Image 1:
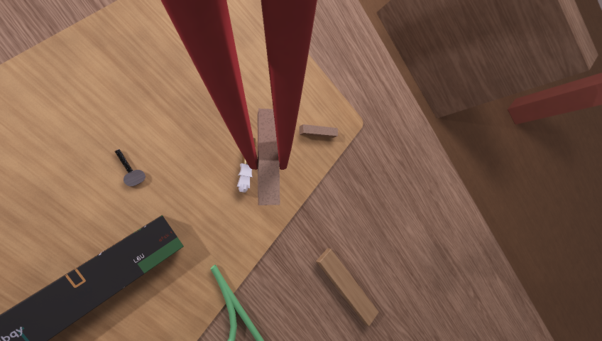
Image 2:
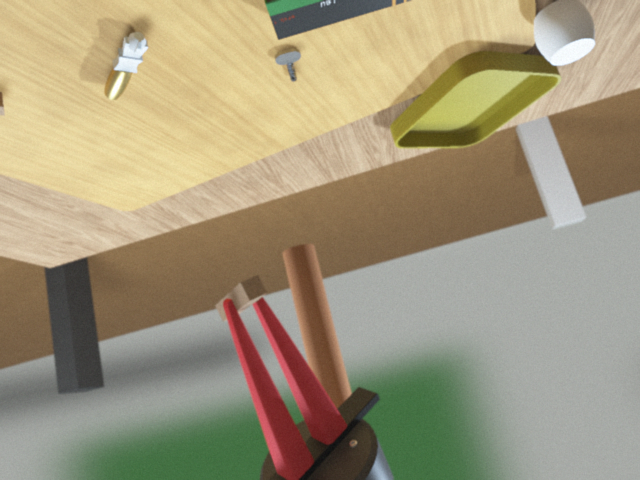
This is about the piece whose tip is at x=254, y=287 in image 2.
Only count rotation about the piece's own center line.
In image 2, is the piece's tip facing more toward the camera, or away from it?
toward

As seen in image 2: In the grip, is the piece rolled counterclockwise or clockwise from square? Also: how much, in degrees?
12 deg clockwise
